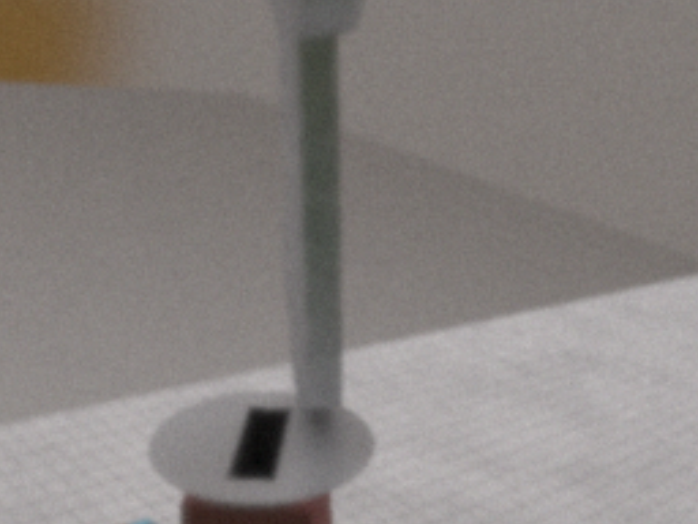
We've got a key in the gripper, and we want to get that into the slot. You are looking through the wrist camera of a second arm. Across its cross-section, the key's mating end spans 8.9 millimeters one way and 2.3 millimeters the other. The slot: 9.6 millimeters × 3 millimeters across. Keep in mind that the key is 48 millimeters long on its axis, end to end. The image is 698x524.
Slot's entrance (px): (261, 442)
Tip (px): (313, 394)
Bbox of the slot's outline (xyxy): [226, 407, 291, 482]
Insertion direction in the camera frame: [0.03, 0.99, 0.12]
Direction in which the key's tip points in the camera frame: [0.05, 0.90, 0.42]
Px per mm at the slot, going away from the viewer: 7.5
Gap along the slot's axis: 1 mm
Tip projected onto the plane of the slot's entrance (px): (313, 402)
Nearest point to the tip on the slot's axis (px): (260, 433)
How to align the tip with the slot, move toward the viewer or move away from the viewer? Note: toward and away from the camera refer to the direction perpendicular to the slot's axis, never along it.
Toward
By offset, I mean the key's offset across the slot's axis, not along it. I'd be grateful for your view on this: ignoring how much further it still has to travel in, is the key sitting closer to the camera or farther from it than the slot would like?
farther
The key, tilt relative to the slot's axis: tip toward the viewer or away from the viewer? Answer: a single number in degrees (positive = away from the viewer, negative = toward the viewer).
18
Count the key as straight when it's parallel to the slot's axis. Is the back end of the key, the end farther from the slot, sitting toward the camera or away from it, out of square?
Toward the camera
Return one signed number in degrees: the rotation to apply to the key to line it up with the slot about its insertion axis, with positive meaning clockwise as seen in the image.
16
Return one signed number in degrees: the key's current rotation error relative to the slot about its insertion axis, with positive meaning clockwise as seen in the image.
-16
